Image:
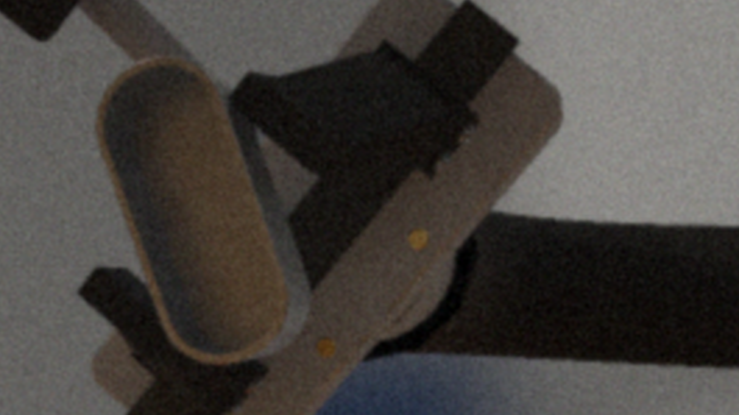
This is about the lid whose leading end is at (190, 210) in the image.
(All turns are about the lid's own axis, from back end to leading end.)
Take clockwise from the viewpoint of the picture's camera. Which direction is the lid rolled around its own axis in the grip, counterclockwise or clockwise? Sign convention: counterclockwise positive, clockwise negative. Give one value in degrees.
-29

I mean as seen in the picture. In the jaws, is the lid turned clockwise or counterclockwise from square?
Clockwise
